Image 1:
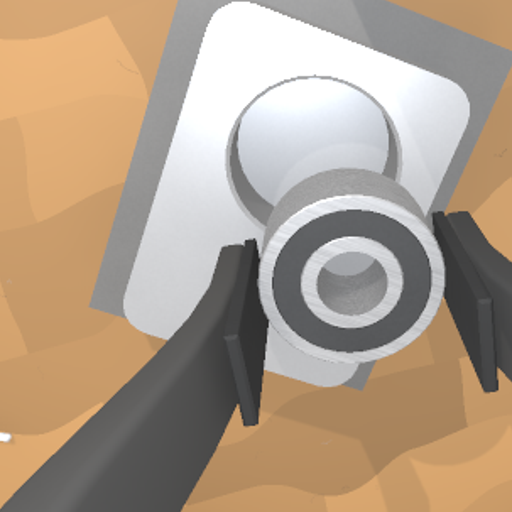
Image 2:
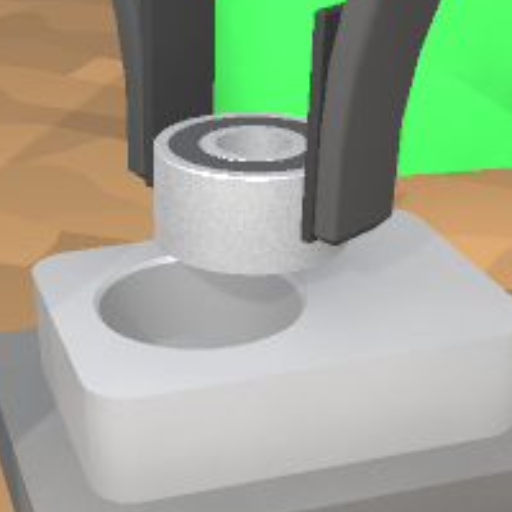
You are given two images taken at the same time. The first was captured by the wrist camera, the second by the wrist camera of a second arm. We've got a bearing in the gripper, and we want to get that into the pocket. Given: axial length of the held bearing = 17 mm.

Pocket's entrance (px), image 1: [314, 164]
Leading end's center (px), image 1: [346, 247]
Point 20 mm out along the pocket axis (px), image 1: [315, 192]
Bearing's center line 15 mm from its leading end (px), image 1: [351, 278]
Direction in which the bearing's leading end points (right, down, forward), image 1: [-0.03, -0.34, 0.94]
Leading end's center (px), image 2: [250, 234]
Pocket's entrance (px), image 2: [200, 298]
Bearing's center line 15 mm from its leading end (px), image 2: [253, 155]
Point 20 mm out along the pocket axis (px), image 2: [198, 190]
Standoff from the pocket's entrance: 5 mm
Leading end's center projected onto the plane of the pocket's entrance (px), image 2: [250, 259]
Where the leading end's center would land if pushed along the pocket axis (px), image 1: [345, 239]
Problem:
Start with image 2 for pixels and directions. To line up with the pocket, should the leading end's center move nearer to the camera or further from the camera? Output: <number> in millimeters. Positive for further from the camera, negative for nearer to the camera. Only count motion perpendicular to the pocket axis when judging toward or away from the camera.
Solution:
-16
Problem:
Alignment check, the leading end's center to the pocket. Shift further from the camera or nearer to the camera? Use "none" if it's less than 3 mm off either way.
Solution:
Nearer
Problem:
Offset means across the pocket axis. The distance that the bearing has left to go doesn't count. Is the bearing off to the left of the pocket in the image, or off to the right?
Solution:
It's off to the right.
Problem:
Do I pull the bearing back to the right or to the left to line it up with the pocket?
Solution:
left
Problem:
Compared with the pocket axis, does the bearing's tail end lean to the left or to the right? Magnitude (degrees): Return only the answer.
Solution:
Right, 1.1°
